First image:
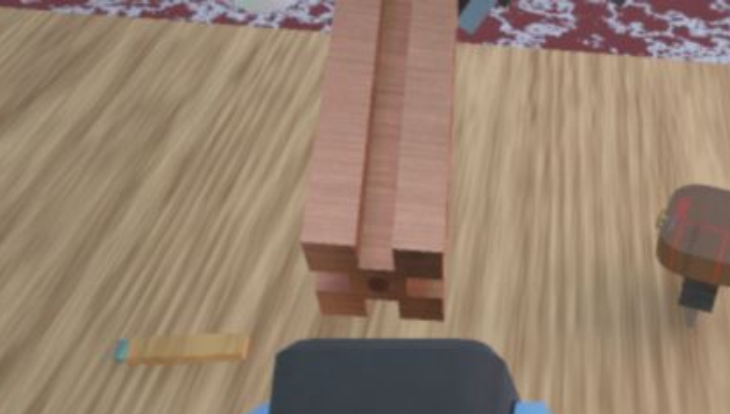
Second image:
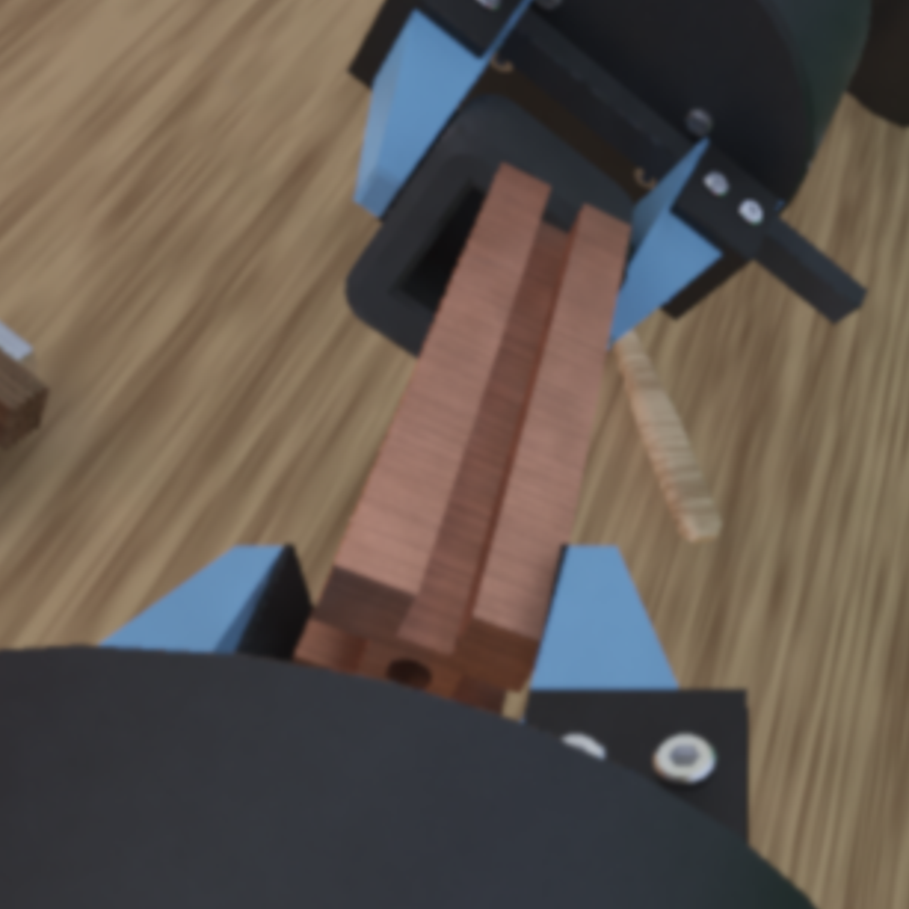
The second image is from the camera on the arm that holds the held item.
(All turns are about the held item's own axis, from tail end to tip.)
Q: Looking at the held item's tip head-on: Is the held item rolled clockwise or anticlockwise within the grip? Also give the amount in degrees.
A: 29° anticlockwise
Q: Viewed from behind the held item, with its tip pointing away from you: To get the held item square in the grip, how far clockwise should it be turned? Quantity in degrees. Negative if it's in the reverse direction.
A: -29
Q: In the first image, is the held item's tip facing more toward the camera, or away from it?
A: toward
